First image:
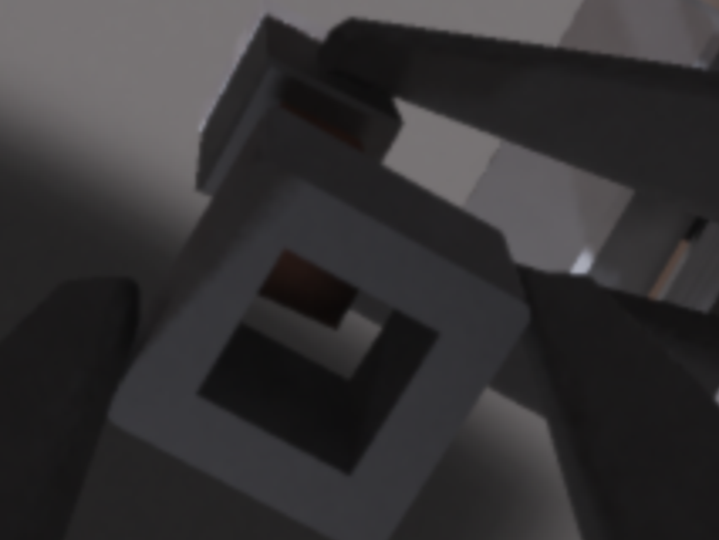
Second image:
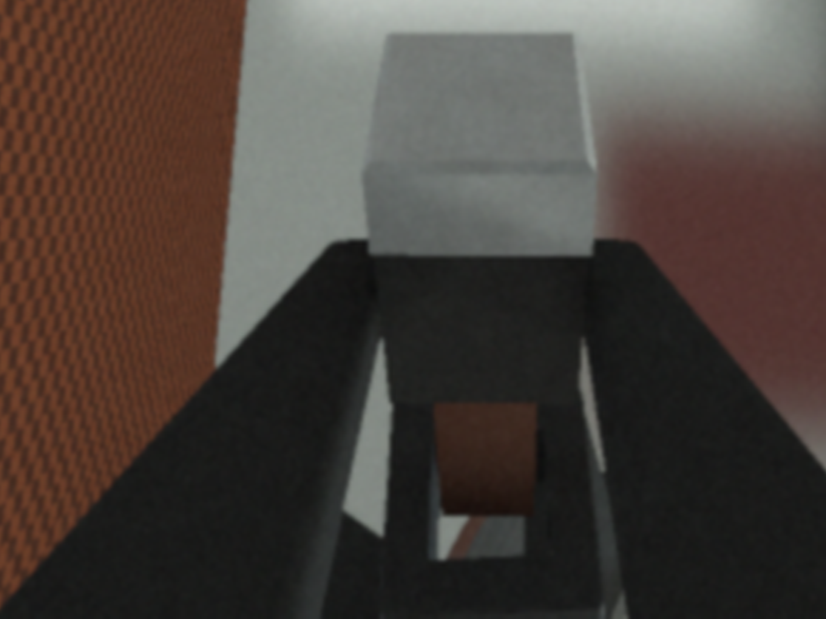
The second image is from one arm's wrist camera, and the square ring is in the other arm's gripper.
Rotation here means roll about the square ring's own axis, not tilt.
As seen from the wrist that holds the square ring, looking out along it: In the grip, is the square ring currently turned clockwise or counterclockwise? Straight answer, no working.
Clockwise
